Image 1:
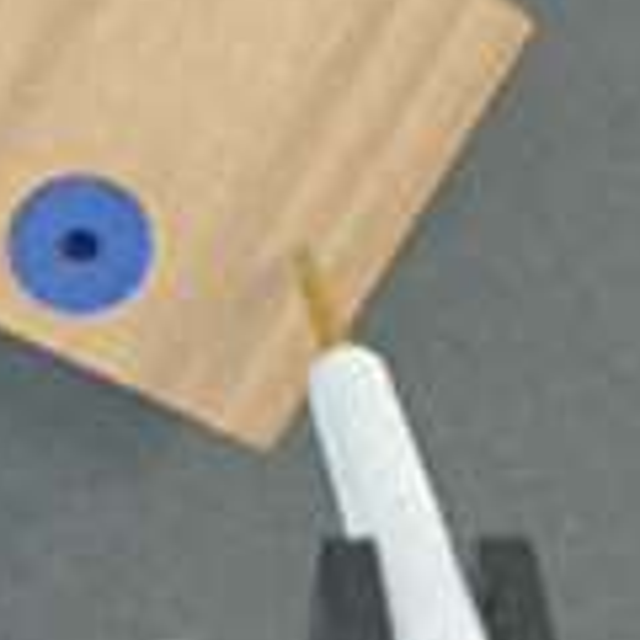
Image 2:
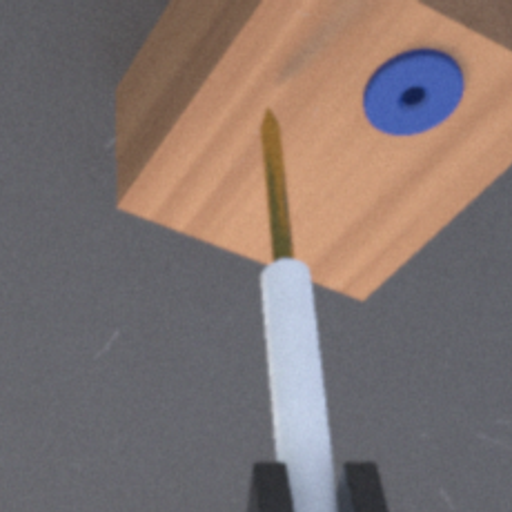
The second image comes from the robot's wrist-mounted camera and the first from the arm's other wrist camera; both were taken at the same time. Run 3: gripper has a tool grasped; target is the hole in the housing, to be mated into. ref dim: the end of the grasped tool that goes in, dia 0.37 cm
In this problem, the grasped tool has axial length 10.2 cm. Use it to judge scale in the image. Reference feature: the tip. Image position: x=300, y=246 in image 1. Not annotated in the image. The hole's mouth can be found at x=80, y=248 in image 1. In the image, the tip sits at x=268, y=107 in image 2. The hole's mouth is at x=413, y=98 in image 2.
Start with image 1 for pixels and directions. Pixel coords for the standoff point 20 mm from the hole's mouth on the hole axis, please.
x=82, y=310

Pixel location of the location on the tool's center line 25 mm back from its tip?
x=327, y=325

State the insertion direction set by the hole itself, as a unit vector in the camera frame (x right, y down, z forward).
[0.00, -0.53, 0.85]

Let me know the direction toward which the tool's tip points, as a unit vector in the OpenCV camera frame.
[0.00, -0.53, 0.85]

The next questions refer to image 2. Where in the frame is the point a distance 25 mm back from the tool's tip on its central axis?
x=278, y=207

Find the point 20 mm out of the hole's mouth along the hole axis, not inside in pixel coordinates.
x=429, y=177

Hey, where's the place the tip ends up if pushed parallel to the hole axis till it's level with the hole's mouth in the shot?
x=267, y=103

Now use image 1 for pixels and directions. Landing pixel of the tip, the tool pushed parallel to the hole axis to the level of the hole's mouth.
x=299, y=242
